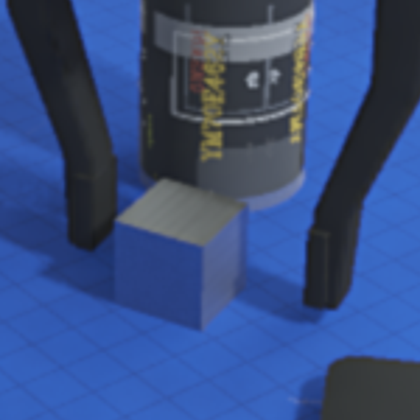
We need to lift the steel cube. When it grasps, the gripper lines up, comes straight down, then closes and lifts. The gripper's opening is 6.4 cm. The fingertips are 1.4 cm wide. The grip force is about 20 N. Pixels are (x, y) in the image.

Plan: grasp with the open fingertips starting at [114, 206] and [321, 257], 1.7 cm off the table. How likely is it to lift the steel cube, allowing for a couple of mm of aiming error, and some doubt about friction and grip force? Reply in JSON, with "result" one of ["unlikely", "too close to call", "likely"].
{"result": "likely"}
